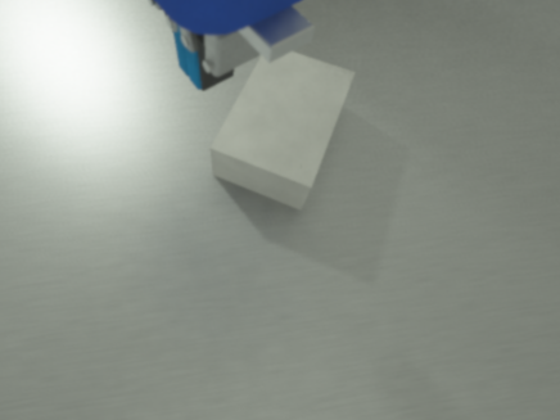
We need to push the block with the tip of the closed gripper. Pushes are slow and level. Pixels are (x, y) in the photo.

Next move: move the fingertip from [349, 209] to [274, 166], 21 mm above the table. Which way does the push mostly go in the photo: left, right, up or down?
left

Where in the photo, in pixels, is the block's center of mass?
[283, 123]

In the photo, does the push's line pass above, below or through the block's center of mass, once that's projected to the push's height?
Below it

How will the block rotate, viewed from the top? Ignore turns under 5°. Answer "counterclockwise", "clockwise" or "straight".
clockwise
